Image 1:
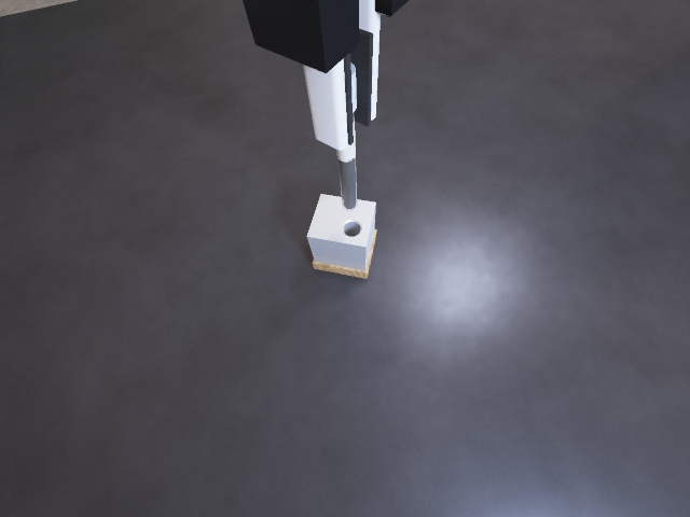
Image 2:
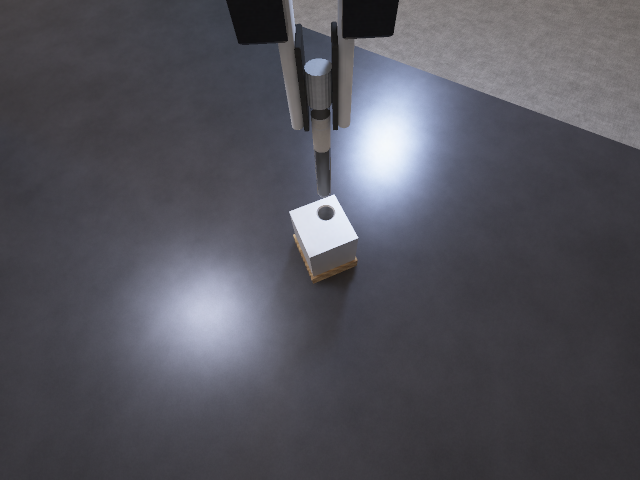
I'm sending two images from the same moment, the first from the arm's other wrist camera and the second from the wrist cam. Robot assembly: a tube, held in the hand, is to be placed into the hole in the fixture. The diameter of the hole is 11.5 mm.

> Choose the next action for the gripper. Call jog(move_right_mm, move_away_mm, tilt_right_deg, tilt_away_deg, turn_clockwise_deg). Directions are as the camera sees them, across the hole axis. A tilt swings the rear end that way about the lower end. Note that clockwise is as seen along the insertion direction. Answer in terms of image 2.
jog(0.3, 0.6, 0, 0, 0)
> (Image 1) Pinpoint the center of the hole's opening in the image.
(351, 228)
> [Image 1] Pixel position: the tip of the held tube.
(349, 205)
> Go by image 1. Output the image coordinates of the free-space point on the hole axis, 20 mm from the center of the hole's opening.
(350, 210)
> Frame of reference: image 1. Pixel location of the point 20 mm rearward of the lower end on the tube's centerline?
(348, 182)
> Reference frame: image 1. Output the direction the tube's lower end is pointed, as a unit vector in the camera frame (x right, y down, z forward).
[0.06, 0.44, 0.89]
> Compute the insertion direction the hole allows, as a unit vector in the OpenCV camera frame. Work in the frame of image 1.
[0.05, 0.45, 0.89]
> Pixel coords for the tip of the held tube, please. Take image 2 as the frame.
(324, 192)
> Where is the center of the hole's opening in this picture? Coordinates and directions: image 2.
(325, 212)
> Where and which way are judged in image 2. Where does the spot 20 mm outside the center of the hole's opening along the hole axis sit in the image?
(325, 195)
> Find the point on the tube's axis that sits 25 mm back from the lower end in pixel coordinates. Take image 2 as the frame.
(322, 165)
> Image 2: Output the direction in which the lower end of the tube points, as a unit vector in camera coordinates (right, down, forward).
[0.04, 0.45, 0.89]
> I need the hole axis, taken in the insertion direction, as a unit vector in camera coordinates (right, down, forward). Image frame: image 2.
[0.05, 0.45, 0.89]
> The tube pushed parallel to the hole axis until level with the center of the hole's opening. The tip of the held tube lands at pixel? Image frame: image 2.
(325, 213)
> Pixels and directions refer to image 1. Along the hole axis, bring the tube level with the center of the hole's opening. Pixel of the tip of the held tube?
(351, 227)
